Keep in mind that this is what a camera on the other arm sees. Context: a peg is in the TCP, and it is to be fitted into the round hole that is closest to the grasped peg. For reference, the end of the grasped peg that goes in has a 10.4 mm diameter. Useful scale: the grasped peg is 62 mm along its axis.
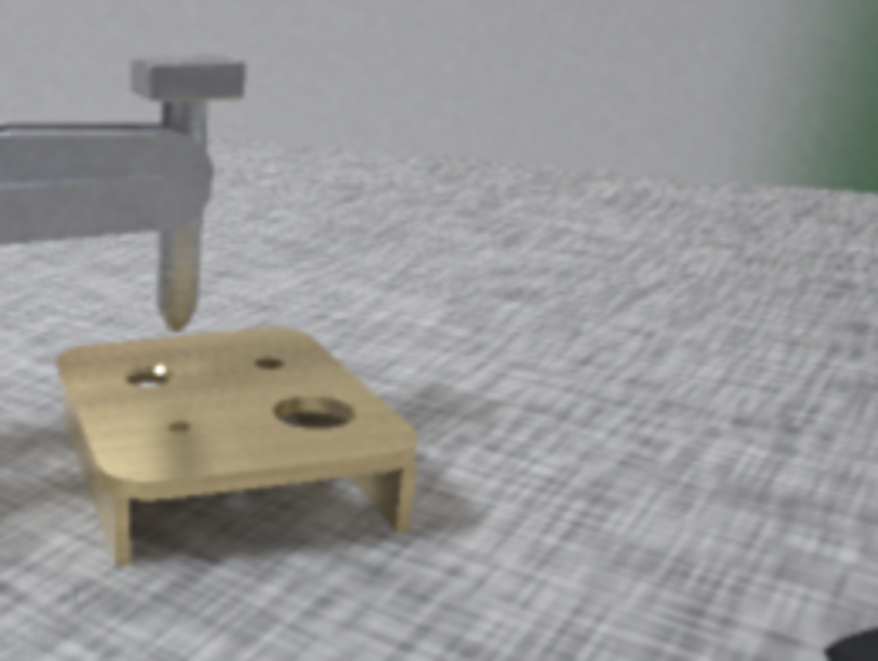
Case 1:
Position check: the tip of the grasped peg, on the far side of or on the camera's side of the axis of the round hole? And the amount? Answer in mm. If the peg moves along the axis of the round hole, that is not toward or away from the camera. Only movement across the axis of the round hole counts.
Unclear from this view: probably between 0.0 mm and 9.0 mm to the far side. A closer look or another angle would help.
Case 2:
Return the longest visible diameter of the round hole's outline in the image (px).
43 px
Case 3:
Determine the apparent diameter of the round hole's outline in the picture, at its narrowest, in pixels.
16 px
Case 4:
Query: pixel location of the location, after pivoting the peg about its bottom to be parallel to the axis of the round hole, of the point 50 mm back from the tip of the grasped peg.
(175, 116)
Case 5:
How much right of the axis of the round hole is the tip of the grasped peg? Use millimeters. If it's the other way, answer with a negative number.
6.9
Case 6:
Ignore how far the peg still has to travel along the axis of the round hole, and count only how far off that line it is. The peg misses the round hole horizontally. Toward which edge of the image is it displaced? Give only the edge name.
right
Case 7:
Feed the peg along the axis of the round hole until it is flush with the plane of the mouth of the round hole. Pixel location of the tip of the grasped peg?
(176, 372)
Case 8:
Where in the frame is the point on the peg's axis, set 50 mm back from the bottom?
(184, 116)
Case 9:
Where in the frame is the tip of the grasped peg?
(176, 329)
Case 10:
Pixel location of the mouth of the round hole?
(148, 376)
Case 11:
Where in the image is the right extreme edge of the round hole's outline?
(170, 375)
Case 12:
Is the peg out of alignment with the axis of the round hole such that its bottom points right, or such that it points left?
left
